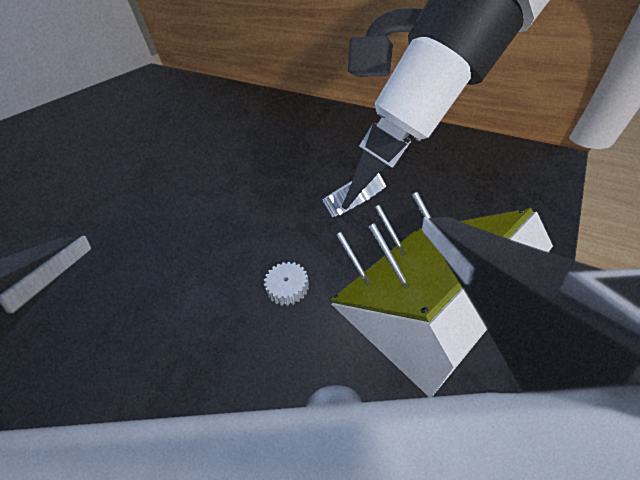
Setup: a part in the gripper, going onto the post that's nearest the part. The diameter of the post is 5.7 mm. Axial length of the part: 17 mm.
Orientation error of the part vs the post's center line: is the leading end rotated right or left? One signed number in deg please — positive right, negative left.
0.0
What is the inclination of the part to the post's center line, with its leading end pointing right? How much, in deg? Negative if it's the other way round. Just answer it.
0.0
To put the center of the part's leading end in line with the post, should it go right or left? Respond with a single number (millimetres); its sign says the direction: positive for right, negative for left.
0.0
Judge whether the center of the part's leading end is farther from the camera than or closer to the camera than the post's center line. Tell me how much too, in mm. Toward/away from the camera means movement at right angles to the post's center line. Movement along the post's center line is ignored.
Unclear from this view: somewhere between 10.0 mm closer and 10.0 mm farther. A closer look or another angle would help.
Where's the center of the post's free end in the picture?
x=371, y=224
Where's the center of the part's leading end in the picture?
x=358, y=201
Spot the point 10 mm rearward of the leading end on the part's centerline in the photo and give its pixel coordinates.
x=352, y=191
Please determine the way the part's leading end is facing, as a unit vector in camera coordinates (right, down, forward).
[0.51, 0.85, 0.14]
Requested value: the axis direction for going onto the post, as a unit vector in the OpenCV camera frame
[0.51, 0.85, 0.14]
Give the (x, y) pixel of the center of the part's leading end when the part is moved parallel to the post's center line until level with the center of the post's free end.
x=371, y=224
